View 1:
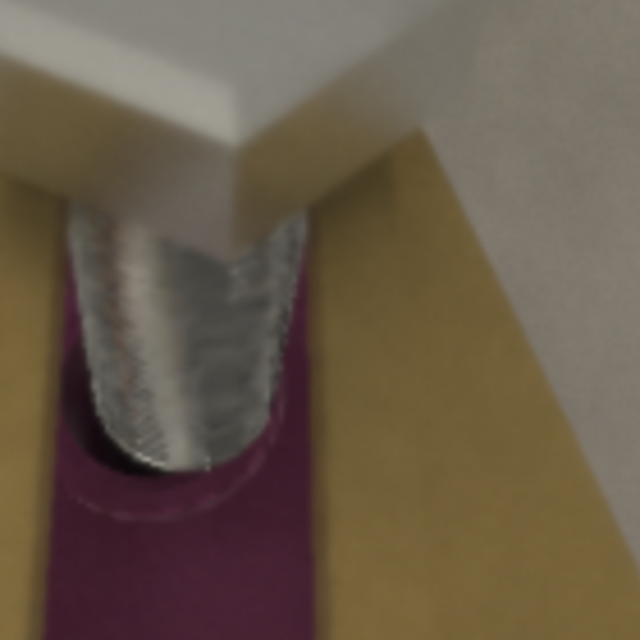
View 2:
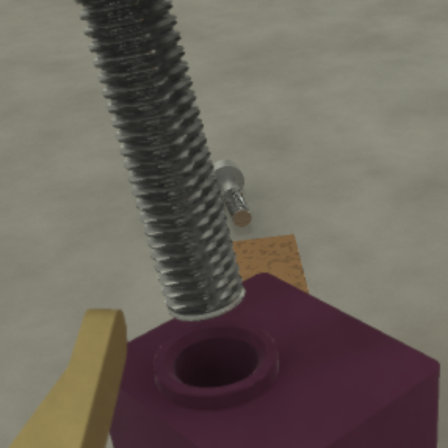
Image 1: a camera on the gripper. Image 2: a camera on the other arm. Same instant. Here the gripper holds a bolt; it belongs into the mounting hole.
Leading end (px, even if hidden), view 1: [185, 385]
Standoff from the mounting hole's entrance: 11 mm
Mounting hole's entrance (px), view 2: [215, 355]

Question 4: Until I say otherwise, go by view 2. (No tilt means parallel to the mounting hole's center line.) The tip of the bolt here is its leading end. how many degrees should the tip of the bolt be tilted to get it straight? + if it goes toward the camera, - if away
-6.1°

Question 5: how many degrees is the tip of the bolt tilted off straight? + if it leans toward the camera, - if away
+6.1°
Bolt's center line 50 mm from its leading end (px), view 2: [151, 101]

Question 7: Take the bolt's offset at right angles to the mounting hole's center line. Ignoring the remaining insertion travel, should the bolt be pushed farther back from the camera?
No.

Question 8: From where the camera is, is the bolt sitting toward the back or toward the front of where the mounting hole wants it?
back
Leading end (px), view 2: [206, 302]
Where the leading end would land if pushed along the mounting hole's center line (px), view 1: [198, 407]
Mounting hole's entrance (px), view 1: [147, 383]
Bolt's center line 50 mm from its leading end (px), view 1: [188, 225]

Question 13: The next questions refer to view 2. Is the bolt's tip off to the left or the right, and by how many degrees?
The right, 6.1°

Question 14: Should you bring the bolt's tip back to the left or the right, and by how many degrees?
The left, 6.1°
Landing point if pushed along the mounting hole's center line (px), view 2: [212, 340]
